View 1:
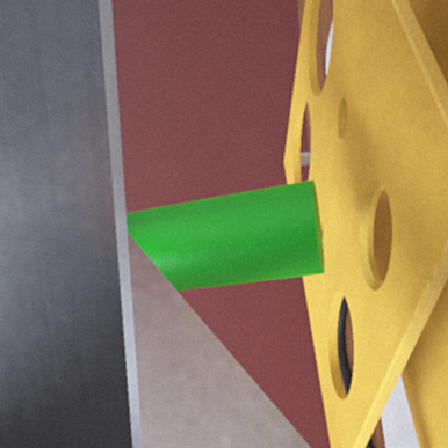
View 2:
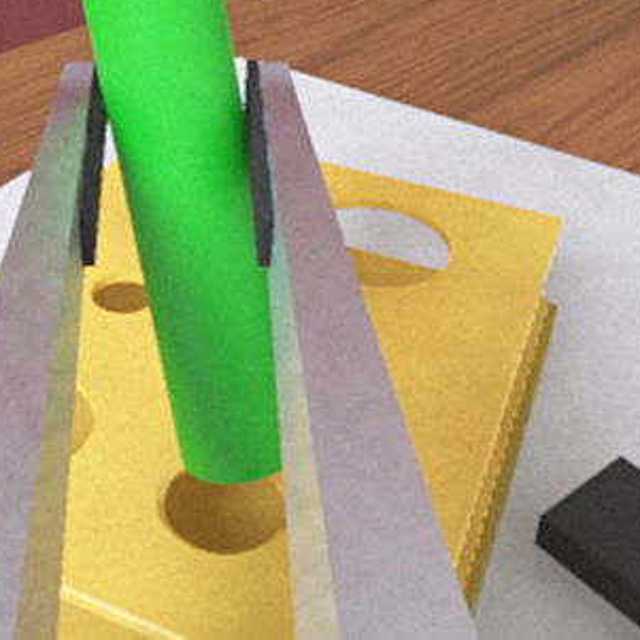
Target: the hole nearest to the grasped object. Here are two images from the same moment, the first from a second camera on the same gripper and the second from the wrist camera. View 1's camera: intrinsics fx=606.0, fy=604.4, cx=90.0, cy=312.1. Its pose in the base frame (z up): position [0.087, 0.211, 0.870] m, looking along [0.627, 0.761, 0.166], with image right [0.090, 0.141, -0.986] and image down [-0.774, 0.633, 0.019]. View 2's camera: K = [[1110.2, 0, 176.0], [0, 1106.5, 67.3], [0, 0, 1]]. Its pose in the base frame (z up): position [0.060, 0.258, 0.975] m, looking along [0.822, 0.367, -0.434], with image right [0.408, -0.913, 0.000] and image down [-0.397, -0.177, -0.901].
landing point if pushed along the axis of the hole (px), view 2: (240, 497)
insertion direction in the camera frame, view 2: [0.00, 0.90, 0.43]
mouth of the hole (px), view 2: (224, 496)
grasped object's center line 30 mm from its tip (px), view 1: (181, 247)
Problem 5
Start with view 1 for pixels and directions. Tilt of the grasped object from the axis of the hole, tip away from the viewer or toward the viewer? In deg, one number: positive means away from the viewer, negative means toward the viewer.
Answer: -14
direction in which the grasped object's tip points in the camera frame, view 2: [0.19, 0.95, 0.24]
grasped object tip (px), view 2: (241, 445)
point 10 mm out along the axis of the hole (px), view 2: (225, 451)
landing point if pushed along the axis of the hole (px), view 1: (375, 224)
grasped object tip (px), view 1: (318, 227)
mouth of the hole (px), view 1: (374, 236)
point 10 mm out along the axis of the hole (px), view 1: (324, 237)
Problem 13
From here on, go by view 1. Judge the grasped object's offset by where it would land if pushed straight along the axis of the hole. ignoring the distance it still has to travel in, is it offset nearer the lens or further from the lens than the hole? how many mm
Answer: nearer the lens, 1 mm
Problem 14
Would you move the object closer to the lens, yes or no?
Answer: No
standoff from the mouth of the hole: 11 mm
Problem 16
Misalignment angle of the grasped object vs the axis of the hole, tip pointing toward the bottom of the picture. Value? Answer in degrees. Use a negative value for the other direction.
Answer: -6
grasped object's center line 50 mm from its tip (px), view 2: (184, 154)
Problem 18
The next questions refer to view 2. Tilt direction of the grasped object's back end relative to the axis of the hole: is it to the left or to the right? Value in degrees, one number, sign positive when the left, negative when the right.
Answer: +11
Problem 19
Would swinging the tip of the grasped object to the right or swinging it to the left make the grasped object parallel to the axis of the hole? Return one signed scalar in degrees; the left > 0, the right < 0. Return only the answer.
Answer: +11
